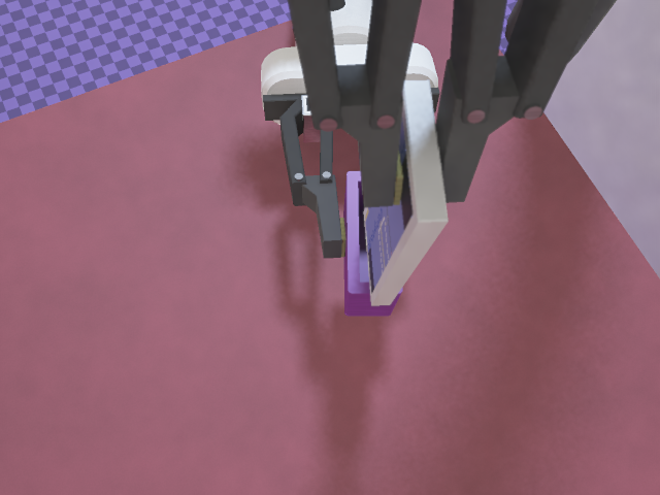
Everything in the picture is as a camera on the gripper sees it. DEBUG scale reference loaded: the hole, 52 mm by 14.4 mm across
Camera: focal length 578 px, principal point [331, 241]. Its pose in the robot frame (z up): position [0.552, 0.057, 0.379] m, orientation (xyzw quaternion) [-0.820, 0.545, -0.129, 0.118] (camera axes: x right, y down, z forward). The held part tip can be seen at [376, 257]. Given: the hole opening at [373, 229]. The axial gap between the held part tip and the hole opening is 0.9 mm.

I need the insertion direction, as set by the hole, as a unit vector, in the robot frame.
[0.02, -0.07, -1.00]
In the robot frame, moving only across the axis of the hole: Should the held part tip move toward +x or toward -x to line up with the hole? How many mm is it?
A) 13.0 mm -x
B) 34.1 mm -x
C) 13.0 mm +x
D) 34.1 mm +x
C
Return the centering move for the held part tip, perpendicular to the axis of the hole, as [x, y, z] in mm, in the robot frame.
[13.0, 6.1, -0.1]
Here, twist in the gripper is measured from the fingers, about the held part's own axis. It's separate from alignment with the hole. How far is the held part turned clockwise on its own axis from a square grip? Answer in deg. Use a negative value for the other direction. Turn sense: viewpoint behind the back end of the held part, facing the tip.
0
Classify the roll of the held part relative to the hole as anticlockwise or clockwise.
anticlockwise
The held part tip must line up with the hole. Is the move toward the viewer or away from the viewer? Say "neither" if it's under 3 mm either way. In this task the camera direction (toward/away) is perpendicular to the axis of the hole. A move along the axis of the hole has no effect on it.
away
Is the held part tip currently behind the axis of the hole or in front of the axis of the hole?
in front
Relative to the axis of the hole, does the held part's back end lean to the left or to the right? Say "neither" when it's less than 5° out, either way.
neither
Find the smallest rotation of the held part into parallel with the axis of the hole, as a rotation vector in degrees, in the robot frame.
[-3, 0, 0]
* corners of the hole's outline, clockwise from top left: [357, 181], [386, 181], [390, 281], [359, 281]
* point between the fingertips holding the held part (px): [411, 185]
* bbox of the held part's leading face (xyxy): [364, 212, 388, 304]
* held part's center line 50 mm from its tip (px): [392, 220]
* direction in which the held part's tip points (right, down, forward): [-0.05, 0.32, 0.95]
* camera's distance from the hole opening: 28.0 cm
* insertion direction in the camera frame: [-0.01, 0.34, 0.94]
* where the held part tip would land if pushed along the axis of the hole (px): [376, 258]
